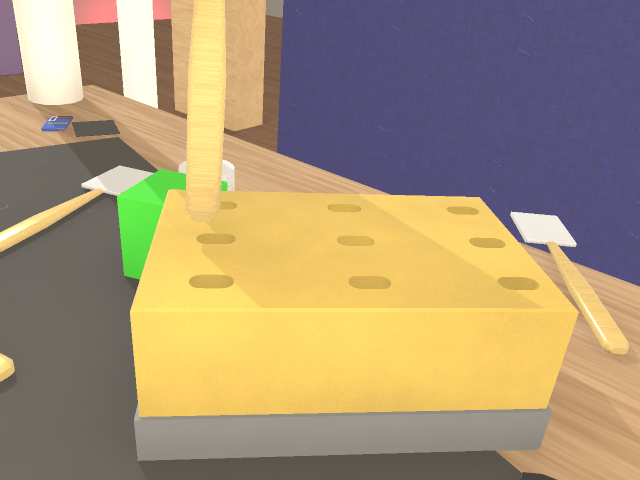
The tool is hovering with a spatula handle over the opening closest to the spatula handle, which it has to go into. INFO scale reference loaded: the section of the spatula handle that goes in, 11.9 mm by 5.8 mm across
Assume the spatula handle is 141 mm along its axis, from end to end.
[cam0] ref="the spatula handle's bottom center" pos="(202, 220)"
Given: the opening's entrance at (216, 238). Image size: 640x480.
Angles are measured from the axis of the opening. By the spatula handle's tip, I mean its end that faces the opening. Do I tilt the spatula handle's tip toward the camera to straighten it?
No.
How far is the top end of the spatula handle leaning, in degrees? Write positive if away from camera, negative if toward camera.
+2°
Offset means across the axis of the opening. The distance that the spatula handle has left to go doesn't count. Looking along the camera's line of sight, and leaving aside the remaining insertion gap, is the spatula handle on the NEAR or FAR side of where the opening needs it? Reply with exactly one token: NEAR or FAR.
FAR
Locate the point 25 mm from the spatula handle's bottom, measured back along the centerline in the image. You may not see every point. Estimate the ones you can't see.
(204, 152)
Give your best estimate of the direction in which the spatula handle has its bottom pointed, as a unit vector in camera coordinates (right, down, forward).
[-0.11, 0.90, 0.42]
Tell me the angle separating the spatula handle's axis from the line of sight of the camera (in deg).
65°
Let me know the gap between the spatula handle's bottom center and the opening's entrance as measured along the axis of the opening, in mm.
6.2 mm
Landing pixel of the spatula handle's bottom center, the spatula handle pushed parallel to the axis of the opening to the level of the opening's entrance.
(202, 235)
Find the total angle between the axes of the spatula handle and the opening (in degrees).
3°
